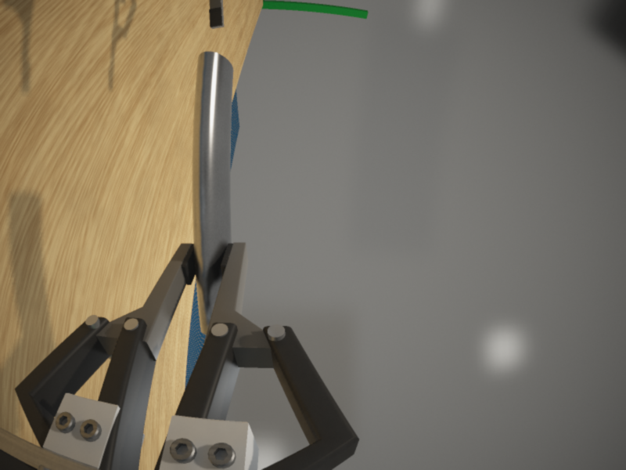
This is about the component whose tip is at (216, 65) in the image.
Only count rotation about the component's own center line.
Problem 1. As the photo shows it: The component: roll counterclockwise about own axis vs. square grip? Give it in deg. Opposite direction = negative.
2
